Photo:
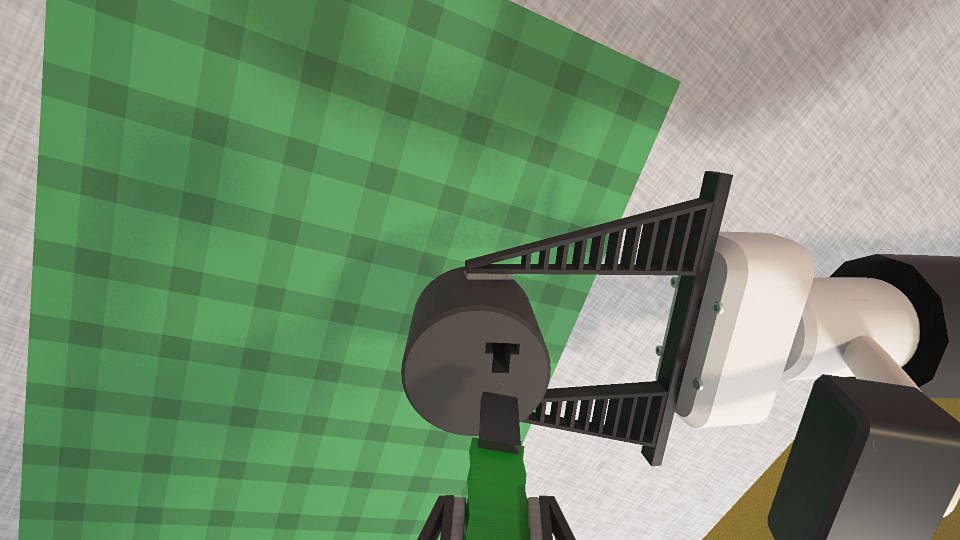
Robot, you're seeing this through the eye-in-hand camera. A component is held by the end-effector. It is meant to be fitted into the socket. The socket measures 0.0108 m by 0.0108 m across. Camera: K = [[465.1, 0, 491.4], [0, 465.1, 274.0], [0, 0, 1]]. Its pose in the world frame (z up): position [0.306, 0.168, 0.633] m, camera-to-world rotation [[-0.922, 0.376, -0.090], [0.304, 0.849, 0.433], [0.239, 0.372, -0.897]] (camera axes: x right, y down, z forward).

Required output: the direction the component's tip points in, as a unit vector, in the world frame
[-0.23, 0.08, -0.97]
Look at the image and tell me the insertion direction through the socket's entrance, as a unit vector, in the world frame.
[-0.15, 0.11, -0.98]
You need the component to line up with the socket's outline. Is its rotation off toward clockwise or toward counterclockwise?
It's off toward clockwise.
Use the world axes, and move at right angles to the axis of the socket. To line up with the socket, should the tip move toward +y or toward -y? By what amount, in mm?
+y, 0.1 mm
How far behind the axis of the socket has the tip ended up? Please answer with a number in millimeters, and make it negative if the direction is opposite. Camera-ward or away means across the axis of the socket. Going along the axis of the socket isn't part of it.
0.5
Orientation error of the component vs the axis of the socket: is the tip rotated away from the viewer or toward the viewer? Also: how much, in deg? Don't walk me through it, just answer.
toward, 2°
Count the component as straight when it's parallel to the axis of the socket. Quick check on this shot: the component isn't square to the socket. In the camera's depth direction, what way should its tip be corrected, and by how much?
Away from the camera, 2°
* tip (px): [496, 405]
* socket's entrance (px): [501, 358]
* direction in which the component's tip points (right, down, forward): [0.01, -0.38, 0.93]
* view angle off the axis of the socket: 30°
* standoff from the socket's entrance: 23.8 mm
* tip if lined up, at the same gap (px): [509, 402]
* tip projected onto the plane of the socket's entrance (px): [490, 361]
